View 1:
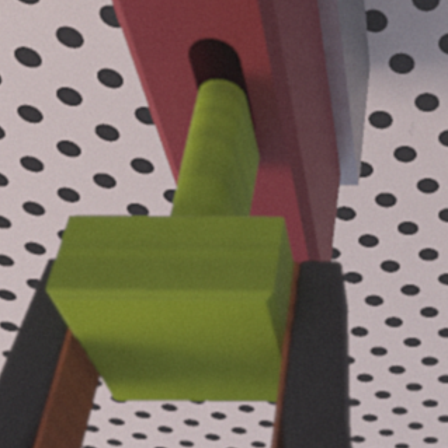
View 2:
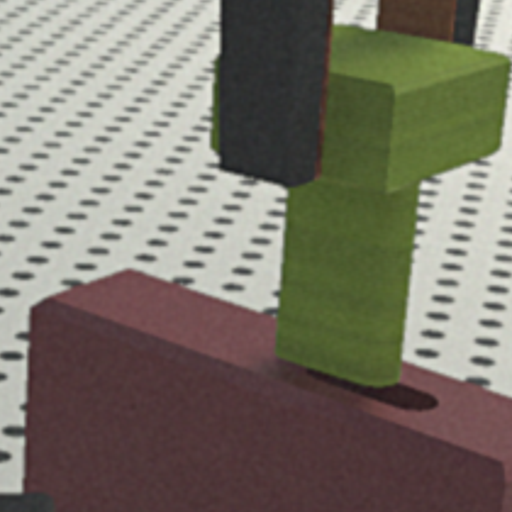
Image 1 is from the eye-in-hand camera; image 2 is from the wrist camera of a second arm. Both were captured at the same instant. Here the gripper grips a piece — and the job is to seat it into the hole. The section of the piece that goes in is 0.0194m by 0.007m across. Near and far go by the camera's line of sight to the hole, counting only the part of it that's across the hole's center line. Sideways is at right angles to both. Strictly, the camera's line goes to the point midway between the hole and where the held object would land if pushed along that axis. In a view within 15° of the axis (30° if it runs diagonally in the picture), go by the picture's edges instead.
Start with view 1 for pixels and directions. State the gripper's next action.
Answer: Move the piece 2 mm left and 6 mm closer to the camera. Then slide it straight in.
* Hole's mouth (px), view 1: (223, 92)
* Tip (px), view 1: (230, 127)
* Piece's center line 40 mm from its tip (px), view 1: (187, 341)
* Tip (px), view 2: (336, 364)
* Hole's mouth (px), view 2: (371, 386)
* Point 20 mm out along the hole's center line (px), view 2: (391, 244)
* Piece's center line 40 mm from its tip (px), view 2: (363, 69)
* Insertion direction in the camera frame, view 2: [-0.05, 0.87, 0.49]
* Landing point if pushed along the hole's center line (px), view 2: (335, 373)
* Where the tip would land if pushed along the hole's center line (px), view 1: (231, 121)
